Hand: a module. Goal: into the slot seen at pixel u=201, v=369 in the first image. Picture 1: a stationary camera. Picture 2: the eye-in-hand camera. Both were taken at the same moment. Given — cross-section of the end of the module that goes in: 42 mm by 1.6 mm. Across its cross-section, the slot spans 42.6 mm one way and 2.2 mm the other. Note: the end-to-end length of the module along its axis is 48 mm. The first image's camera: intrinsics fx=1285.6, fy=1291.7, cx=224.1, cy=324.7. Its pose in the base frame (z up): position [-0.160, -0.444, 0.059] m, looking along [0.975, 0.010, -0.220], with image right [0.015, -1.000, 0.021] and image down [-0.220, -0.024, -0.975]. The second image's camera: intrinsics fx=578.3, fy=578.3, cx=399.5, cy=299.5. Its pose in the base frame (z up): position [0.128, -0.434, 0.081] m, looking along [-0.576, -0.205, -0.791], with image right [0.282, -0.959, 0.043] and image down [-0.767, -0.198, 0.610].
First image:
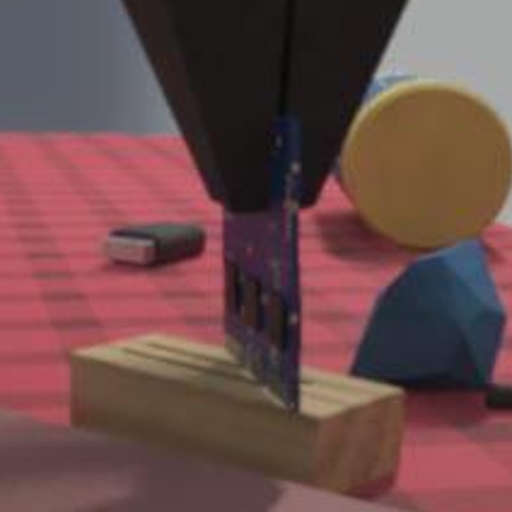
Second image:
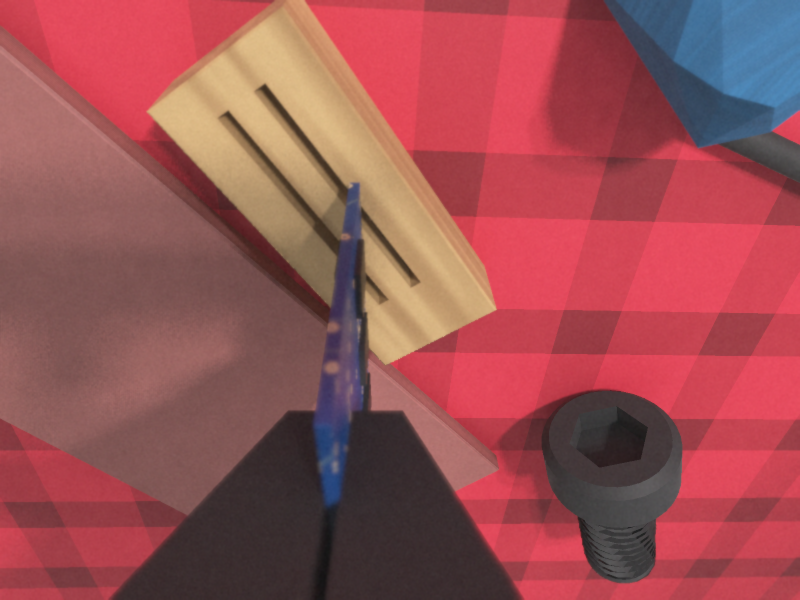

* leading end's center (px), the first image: [259, 378]
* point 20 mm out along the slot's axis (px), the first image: [203, 266]
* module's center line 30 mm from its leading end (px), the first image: [257, 215]
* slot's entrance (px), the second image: [312, 219]
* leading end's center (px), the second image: [360, 288]
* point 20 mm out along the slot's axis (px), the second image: [301, 291]
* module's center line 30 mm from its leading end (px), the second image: [348, 419]
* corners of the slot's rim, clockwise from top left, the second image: [217, 118], [228, 110], [388, 299], [378, 305]
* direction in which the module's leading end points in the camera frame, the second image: [0.00, -0.62, 0.78]
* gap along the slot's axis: 1.4 mm
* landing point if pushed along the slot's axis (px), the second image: [360, 284]
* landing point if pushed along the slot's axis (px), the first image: [259, 386]
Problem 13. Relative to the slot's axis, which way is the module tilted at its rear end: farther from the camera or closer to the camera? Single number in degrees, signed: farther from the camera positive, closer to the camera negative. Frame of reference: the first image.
-1
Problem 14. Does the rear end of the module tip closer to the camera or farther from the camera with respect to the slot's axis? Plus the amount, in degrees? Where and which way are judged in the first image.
closer, 1 degree
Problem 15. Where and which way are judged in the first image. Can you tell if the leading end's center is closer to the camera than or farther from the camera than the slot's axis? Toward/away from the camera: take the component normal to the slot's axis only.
closer
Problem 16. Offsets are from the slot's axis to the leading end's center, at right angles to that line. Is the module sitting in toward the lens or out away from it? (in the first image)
in
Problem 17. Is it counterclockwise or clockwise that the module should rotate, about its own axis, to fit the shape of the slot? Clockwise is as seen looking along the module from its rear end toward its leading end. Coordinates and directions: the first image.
counterclockwise
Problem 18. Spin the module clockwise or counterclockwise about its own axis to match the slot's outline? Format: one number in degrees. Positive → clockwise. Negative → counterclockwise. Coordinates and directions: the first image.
-33
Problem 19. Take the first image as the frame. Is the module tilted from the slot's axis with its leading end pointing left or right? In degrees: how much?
right, 2 degrees
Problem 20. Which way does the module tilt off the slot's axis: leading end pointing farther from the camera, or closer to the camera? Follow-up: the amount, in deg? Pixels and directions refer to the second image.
closer, 1 degree
